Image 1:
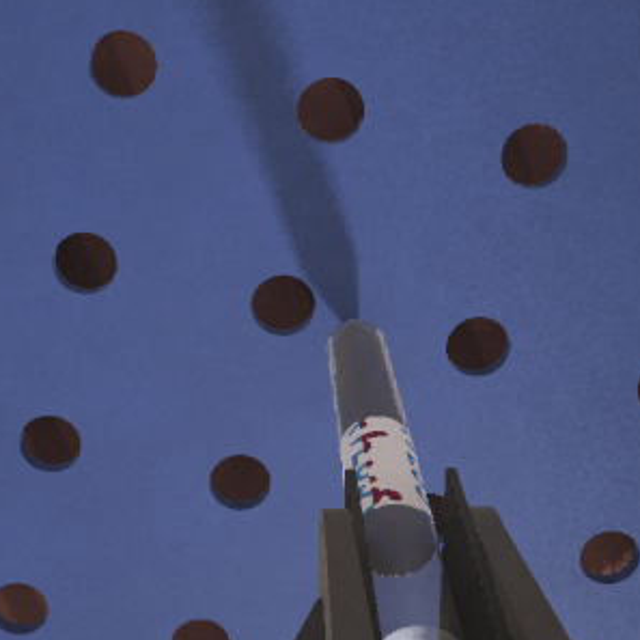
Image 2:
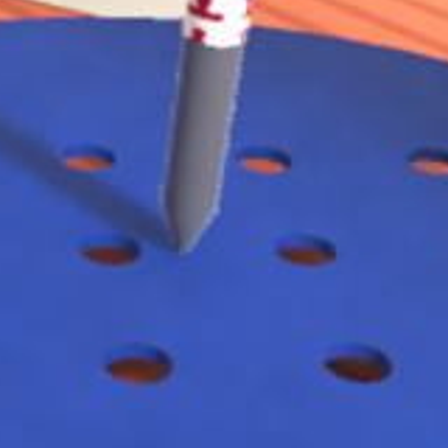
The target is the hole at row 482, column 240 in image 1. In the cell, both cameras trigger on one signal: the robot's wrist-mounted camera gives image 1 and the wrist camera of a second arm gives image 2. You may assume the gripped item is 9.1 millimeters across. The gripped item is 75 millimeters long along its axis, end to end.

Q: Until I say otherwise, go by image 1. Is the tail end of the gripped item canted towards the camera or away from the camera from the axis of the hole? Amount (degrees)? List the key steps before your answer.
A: Leading end at [352, 325]
50 mm back along its center line: [387, 507]
If it were straight, that would be at [389, 491]
The difference has a component of 16.4 px away from the camera
At about 7.89 px/mm, that's 16.4 / 7.89 = 2.1 mm
Its tail end leans asin(2.1 / 50) = 2° that way, so its leading end points towards the camera
=> Away, 2°
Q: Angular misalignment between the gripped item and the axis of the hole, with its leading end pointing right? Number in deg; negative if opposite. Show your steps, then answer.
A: Leading end at [352, 325]
50 mm back along its center line: [387, 507]
If it were straight, that would be at [389, 491]
The difference has a component of 1.8 px left
At about 8.84 px/mm, that's 1.8 / 8.84 = 0.2 mm
Its tail end leans asin(0.2 / 50) = 0° that way
=> 0
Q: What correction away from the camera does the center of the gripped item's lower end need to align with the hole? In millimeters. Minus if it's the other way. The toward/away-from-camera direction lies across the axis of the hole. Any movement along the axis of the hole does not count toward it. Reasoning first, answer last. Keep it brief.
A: Image 1: leading end at [352, 325], hole at [240, 482]
Image 2: leading end at [181, 250], hole at [138, 363]
Let g be the gap along the axis, d the offset away from image 1's camera, and s the offset to the right in image 1
s ≈ 20.0 mm
In image 1 it looks -24.8 mm out along the axis: 0.5 g + 0.86 d - 0.1 s = -24.8
In image 2 it looks 18.8 mm out along the axis: 0.83 g - 0.5 d + 0.27 s = 18.8
Solving: g = 0.1 mm, d = -26.6 mm
=> 26.6
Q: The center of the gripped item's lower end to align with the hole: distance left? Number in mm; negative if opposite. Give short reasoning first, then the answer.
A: Leading end at [352, 325], hole at [240, 482]
Gap along the axis ≈ 0.2 mm
Pushed straight in, it lands at [352, 325]
Its miss has a component of 122.0 px right
Scale that way ≈ 6.12 px/mm
Offset = 122.0 / 6.12 = 19.9 mm
=> 19.9
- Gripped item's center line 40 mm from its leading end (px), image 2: [216, 15]
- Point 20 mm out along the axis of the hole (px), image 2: [152, 241]
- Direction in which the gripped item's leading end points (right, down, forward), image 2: [-0.07, 0.78, 0.62]
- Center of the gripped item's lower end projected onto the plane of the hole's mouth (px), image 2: [181, 251]
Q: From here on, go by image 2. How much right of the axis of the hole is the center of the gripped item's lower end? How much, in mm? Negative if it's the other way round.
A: 4.4
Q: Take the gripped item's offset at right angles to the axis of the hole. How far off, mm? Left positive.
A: -4.4 mm
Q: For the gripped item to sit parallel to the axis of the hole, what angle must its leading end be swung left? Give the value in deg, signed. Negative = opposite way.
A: -1
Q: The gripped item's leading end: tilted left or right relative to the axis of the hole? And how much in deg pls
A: Left, 1°
